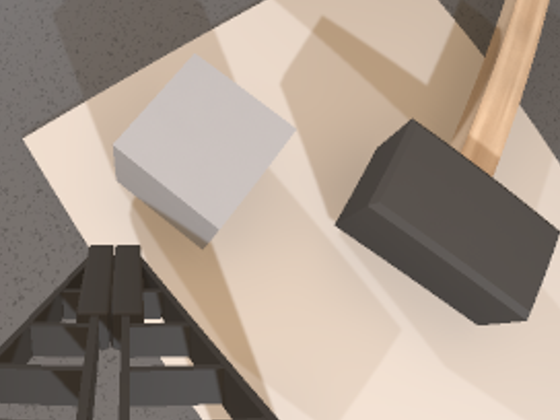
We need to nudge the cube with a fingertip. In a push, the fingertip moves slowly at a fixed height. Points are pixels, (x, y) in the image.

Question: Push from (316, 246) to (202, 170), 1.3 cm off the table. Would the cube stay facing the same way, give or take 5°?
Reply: Yes.
